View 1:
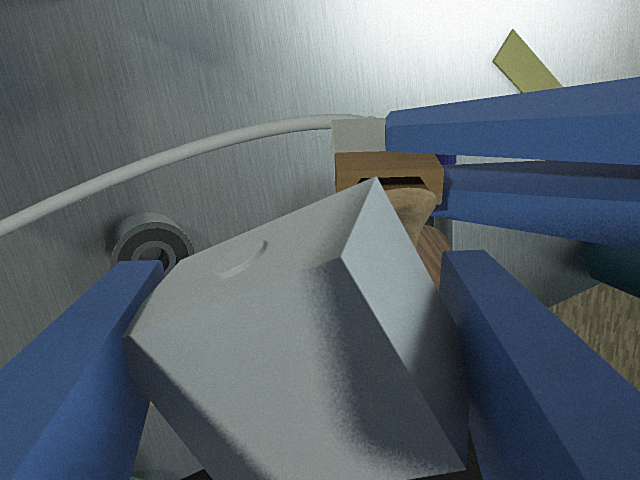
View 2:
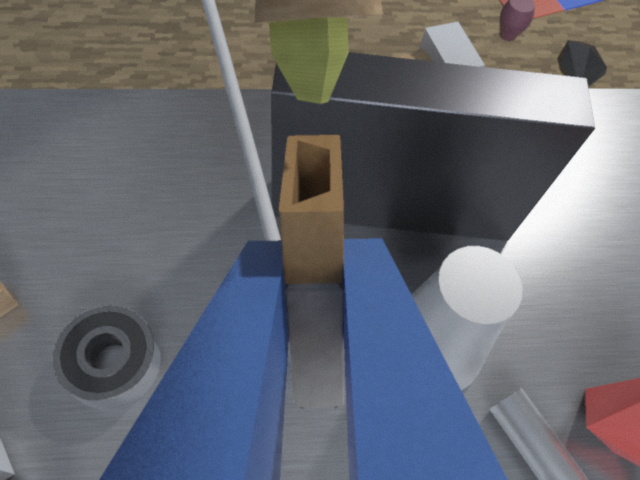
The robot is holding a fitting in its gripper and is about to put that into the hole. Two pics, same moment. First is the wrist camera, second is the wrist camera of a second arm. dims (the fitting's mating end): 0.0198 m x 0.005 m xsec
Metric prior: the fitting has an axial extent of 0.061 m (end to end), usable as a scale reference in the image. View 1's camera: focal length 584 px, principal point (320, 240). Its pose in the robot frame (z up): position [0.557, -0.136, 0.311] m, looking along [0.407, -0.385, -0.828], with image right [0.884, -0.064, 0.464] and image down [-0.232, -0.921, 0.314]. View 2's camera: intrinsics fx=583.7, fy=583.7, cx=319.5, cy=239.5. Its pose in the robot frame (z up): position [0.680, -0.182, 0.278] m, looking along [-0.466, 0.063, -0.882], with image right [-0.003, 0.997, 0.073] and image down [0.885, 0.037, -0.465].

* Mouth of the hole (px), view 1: (390, 188)
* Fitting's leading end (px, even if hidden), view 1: (366, 202)
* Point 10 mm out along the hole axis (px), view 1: (395, 206)
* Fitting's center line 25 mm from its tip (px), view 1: (341, 261)
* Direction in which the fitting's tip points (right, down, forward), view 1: [0.25, -0.48, 0.84]
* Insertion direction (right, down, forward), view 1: [-0.02, -0.47, 0.88]
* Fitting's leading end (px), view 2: (314, 101)
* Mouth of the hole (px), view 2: (312, 169)
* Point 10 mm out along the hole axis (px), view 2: (310, 107)
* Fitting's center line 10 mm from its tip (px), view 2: (311, 32)
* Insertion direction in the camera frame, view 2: [0.02, 0.82, 0.58]
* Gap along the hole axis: 8.6 mm
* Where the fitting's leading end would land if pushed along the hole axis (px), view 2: (315, 151)
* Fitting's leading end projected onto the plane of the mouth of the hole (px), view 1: (363, 187)
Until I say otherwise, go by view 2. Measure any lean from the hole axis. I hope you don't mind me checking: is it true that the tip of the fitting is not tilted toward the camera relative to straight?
No
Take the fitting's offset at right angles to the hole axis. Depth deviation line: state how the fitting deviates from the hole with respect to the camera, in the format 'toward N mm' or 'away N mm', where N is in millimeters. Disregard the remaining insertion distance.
away 6.1 mm
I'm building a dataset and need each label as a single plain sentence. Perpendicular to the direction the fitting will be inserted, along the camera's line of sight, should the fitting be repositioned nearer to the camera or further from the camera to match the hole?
It should be repositioned nearer to the camera.
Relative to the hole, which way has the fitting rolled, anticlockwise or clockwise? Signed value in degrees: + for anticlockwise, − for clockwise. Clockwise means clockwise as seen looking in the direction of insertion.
+28
